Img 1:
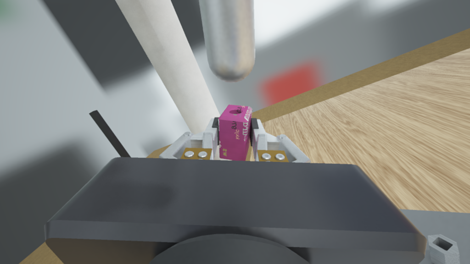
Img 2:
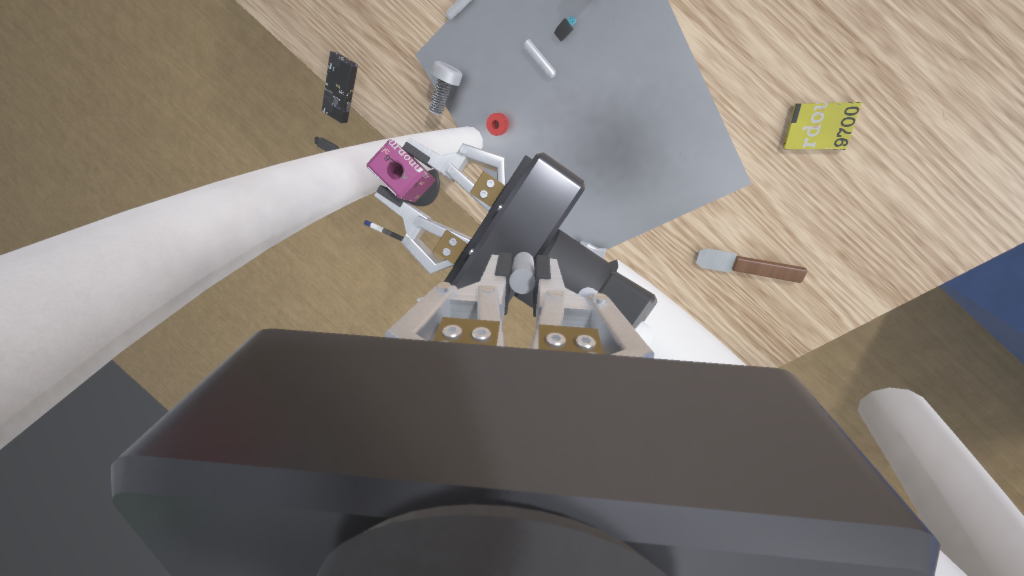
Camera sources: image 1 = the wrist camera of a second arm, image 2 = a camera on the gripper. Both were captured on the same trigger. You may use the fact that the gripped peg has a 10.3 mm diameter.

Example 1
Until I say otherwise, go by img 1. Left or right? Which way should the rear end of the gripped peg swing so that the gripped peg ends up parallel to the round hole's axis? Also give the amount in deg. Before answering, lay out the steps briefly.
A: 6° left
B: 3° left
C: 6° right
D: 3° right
Tip at [233, 81]
10 mm back along its center line: [229, 32]
If it were straight, that would be at [234, 32]
The difference has a component of 5.0 px left
At about 4.92 px/mm, that's 5.0 / 4.92 = 1.0 mm
Its rear end leans asin(1.0 / 10) = 6° that way, so its tip points right
Answer: C
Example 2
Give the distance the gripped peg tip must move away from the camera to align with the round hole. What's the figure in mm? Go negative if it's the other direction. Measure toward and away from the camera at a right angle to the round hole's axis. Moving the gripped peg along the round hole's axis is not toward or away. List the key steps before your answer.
Img 1: tip at [233, 81], round hole at [235, 111]
Img 2: tip at [523, 260], round hole at [394, 170]
Let g be the gap along the axis, d the offset away from img 1's camera, and s the offset to the right in img 1
s ≈ -1.0 mm
In img 1 it looks 6.7 mm out along the axis: 0.92 g + 0.39 d = 6.7
In img 2 it looks -76.5 mm out along the axis: 0.29 g + 0.95 d - 0.09 s = -76.5
Solving: g = 47.6 mm, d = -95.2 mm
Answer: 95.2
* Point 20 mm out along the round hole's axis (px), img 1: [235, 87]
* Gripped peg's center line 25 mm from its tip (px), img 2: [523, 269]
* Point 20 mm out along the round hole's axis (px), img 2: [384, 165]
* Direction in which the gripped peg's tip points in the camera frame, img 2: [0.06, -0.22, 0.97]
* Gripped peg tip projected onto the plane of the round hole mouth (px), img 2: [519, 253]
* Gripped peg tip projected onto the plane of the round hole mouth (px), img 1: [231, 213]
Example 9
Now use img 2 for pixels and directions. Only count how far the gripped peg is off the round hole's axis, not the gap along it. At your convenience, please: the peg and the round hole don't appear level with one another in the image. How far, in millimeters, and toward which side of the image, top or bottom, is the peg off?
Toward the bottom, 52.9 mm
